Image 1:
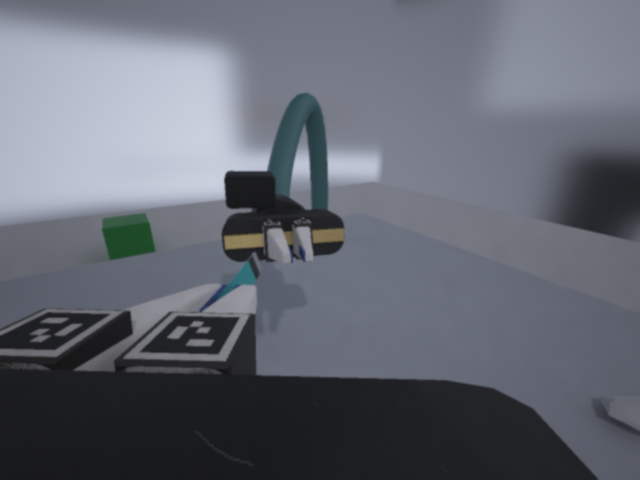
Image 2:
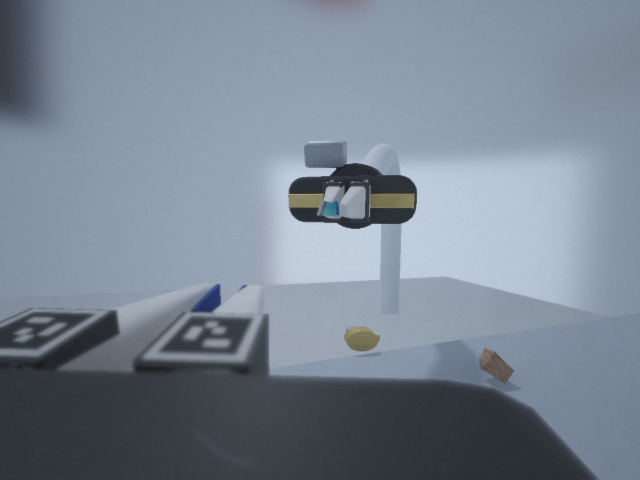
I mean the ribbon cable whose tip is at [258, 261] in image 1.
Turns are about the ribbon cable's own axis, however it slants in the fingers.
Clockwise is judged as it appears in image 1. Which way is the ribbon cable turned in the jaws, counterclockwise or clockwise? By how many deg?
Counterclockwise, 18.5°
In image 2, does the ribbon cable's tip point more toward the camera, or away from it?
Toward
